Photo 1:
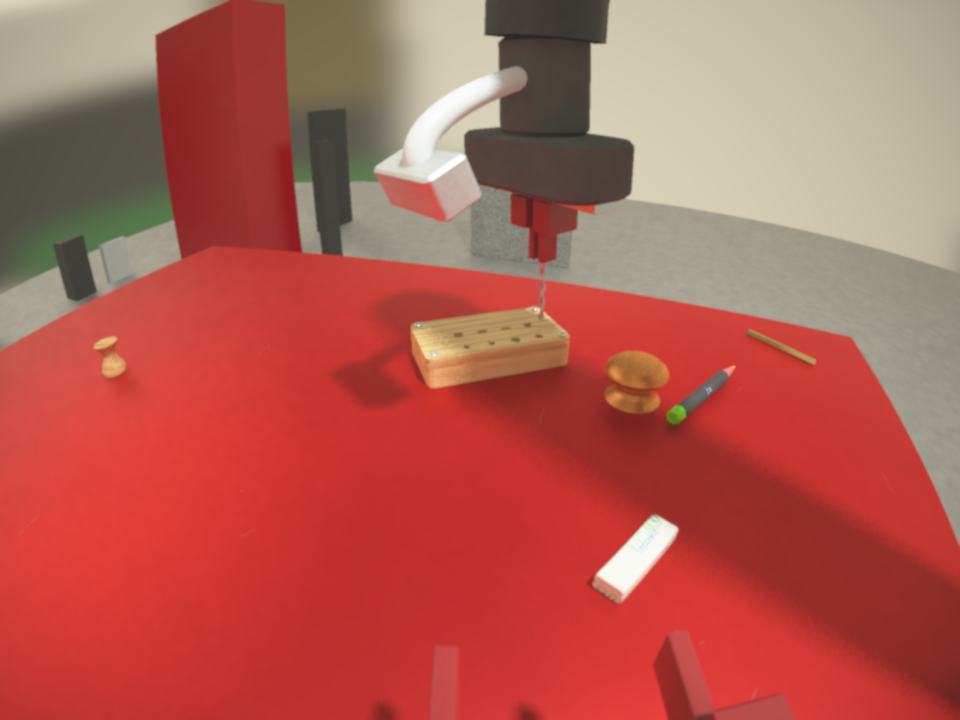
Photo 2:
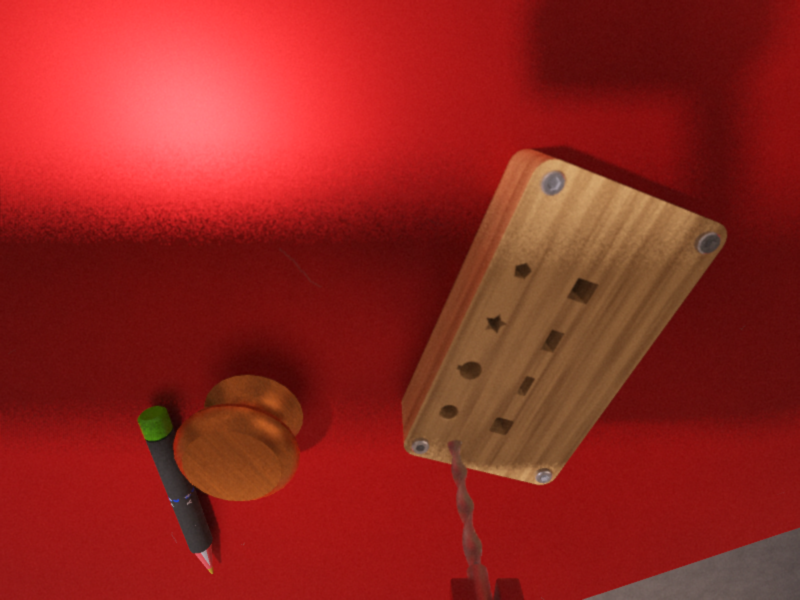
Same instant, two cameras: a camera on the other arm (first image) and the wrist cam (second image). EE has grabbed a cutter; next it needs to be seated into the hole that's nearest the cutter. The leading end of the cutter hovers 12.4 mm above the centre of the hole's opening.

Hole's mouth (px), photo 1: (539, 336)
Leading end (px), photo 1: (541, 319)
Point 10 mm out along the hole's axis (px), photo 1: (540, 323)
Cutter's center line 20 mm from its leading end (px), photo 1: (542, 293)
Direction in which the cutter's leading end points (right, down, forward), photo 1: [0.03, 0.84, 0.53]
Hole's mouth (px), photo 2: (449, 412)
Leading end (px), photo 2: (454, 442)
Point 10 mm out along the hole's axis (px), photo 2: (453, 434)
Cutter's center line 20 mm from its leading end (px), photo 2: (464, 497)
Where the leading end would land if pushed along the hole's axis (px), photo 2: (448, 414)
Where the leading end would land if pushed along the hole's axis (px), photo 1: (540, 335)
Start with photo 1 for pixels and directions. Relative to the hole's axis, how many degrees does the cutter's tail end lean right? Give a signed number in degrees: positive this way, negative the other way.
-1
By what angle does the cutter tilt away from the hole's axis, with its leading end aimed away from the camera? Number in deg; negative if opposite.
3
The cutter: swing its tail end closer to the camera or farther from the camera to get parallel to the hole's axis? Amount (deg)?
3 degrees farther
